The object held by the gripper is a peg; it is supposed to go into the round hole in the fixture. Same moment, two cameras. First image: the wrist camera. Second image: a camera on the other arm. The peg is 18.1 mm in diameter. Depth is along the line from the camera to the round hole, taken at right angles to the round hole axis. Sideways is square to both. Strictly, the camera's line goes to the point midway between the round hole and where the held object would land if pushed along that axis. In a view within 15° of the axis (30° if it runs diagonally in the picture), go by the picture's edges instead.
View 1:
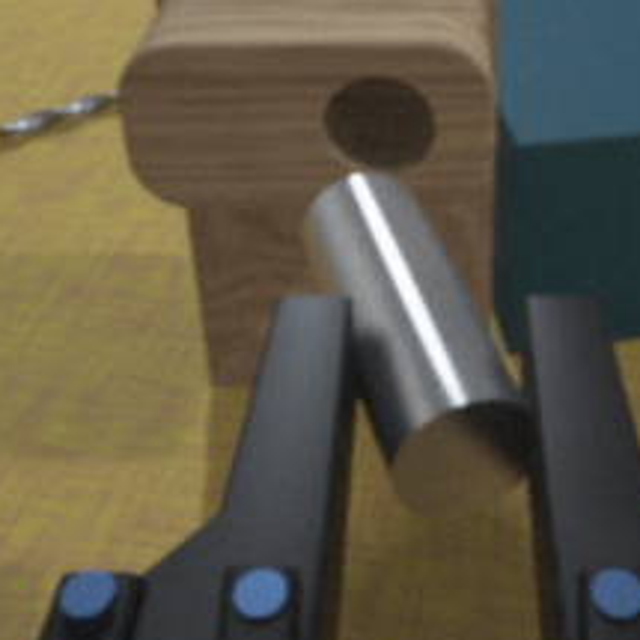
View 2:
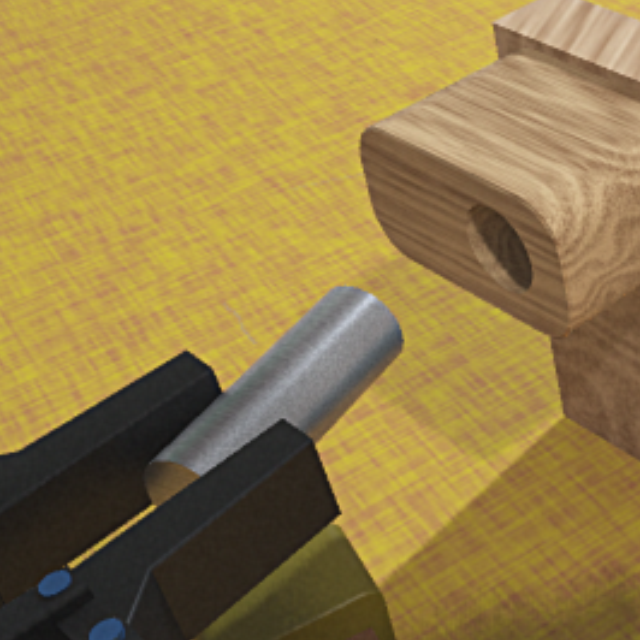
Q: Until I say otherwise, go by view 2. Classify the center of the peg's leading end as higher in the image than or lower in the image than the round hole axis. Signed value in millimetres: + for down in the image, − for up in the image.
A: -1.5

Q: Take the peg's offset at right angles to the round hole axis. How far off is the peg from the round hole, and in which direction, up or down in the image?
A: 1.5 mm up

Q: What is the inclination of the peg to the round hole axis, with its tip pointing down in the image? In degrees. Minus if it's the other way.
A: -12

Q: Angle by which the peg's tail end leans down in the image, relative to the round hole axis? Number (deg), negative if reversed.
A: +12

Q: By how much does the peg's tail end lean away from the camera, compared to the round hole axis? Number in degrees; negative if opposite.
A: -14

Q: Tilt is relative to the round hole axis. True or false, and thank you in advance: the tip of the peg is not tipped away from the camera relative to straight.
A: False
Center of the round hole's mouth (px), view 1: x=379, y=127
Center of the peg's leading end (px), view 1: x=361, y=225
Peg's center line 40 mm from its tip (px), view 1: x=444, y=409
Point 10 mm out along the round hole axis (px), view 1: x=376, y=156
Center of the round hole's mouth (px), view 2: x=498, y=249
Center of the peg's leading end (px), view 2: x=363, y=324
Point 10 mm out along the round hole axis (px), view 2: x=459, y=273
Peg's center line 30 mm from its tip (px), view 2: x=259, y=429
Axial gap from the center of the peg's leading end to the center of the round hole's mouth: 32.2 mm
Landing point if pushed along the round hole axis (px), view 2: x=494, y=243
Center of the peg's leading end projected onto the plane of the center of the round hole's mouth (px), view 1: x=372, y=122

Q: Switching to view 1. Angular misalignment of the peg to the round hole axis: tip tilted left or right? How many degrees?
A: Left, 18°

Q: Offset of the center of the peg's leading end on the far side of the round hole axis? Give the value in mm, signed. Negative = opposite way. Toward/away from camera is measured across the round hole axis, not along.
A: -0.8

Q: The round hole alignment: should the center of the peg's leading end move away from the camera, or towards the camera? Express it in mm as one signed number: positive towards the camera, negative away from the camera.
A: -0.8
